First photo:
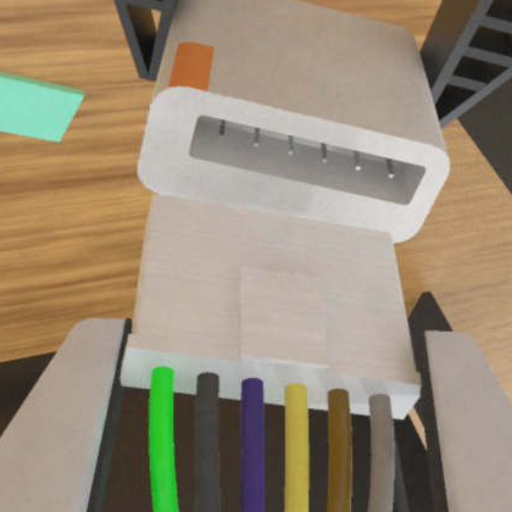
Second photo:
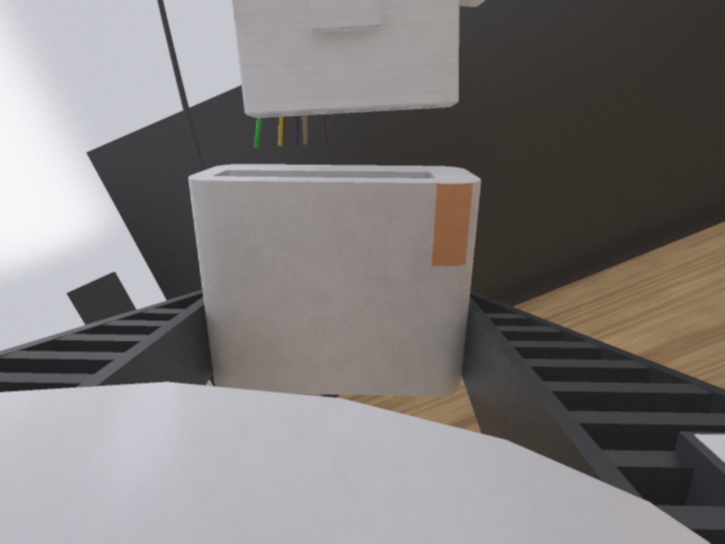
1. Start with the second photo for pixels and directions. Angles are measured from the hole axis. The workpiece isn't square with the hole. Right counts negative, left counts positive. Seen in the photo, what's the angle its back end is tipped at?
3.2°
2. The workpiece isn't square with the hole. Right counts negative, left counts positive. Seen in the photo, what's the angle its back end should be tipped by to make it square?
-3.2°
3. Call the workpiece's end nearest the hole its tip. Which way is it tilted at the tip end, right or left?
right
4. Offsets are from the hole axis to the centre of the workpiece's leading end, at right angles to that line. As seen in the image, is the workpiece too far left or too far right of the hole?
Too far right
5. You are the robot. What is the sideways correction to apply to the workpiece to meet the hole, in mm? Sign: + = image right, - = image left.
-5 mm
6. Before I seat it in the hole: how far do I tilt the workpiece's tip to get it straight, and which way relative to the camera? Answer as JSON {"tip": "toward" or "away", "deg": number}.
{"tip": "away", "deg": 4.8}
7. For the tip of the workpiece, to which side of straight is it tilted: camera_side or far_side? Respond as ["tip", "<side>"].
["tip", "camera_side"]
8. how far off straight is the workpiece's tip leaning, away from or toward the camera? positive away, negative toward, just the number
-4.8°
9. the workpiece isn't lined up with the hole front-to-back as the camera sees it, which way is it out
back, away from the camera
